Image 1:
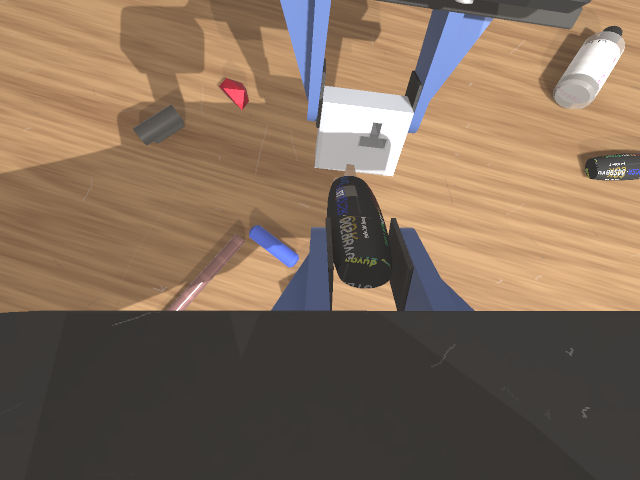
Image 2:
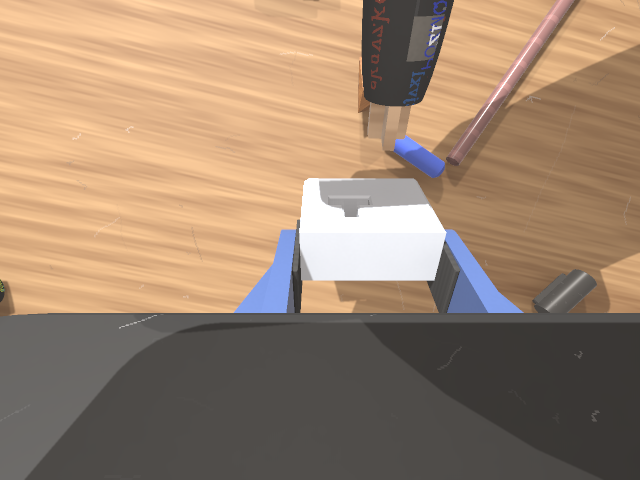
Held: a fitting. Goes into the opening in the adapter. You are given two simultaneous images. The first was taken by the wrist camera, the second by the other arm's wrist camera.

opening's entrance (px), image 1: (374, 136)
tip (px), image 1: (347, 175)
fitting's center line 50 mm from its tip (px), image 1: (362, 258)
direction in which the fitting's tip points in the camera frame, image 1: [-0.01, -0.58, 0.81]
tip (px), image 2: (386, 141)
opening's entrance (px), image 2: (350, 205)
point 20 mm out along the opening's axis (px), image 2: (355, 125)
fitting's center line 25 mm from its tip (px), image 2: (403, 28)
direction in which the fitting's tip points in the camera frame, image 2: [0.00, 0.70, 0.71]
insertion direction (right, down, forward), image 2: [0.00, 0.83, 0.56]
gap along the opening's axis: 13.1 mm
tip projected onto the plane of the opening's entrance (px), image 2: (381, 188)
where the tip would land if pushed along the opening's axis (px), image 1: (346, 156)

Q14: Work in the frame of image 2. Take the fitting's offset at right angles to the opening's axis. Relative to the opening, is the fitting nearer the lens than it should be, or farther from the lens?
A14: Farther

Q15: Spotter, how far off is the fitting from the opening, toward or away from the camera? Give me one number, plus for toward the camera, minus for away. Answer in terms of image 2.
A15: -11.5 mm

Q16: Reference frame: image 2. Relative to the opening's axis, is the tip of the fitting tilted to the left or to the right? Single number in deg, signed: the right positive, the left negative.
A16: -1.5

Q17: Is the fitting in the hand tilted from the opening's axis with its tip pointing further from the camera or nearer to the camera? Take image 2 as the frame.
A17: further

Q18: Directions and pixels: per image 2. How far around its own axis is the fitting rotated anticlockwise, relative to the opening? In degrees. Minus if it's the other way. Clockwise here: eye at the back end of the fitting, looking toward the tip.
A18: -3.5
